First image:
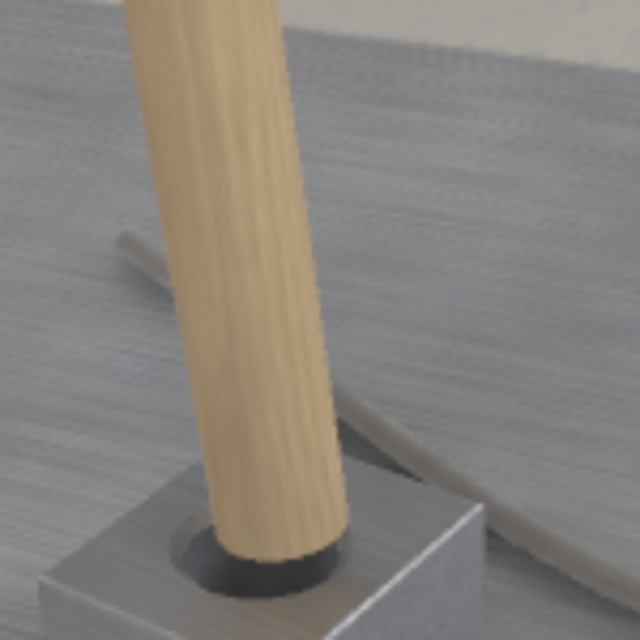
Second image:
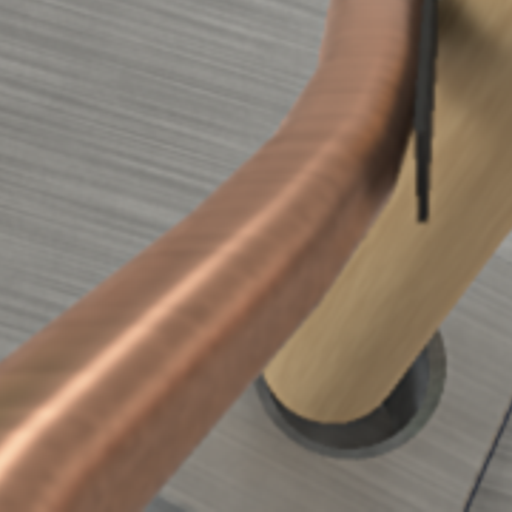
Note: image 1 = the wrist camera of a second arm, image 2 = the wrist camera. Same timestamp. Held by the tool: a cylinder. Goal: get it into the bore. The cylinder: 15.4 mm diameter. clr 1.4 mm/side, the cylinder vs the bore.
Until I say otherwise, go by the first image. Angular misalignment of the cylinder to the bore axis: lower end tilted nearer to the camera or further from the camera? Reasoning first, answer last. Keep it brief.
If it were straight, the cylinder would be seen about 56° from end-on
It's seen about 57° from end-on
Its upper end leans 57 - 56 = 1° further from the camera, so its lower end points nearer to the camera
Answer: Nearer

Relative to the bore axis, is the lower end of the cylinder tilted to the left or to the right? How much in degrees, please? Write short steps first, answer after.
Lower end at (281, 523)
50 mm back along its center line: (218, 121)
If it were straight, that would be at (263, 122)
The difference has a component of 45.1 px to the left
At about 9.7 px/mm, that's 45.1 / 9.7 = 4.6 mm
Its upper end leans asin(4.6 / 50) = 5° that way, so its lower end points to the right
Answer: 5° right

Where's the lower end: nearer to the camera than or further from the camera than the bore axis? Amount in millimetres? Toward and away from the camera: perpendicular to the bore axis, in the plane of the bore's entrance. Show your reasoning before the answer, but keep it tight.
The first image: lower end at (281, 523), bore at (260, 545)
The second image: lower end at (330, 351), bore at (350, 361)
Let g be the gap along the axis, d the offset away from the first image's camera, and s the offset to the right in the first image
s ≈ 2.6 mm
In the first image it looks 2.4 mm out along the axis: 0.82 g + 0.57 d = 2.4
In the second image it looks 0.2 mm out along the axis: 0.37 g - 0.79 d - 0.49 s = 0.2
Solving: g = 3.2 mm, d = -0.4 mm
Answer: 0.4 mm nearer
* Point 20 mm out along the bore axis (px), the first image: (252, 398)
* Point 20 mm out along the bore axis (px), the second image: (377, 290)
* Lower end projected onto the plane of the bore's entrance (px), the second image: (326, 362)
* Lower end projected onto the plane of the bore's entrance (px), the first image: (282, 546)

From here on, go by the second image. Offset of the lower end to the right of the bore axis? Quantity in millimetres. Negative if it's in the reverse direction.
-2.4

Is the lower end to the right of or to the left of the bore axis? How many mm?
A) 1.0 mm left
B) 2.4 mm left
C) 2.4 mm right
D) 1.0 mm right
B
